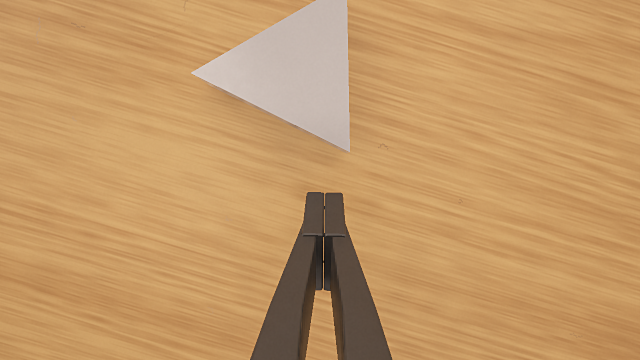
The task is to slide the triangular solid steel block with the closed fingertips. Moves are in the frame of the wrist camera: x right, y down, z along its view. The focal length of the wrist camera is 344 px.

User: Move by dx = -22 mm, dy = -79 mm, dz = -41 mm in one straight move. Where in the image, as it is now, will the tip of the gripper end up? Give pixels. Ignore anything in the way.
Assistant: [263, 2]

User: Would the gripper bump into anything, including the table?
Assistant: No.
